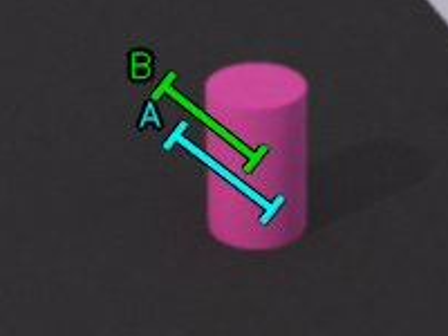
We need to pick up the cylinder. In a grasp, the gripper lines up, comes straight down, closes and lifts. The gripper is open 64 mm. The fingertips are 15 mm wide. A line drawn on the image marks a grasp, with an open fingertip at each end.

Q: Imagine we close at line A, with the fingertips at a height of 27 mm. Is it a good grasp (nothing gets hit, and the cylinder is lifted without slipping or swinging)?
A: No.
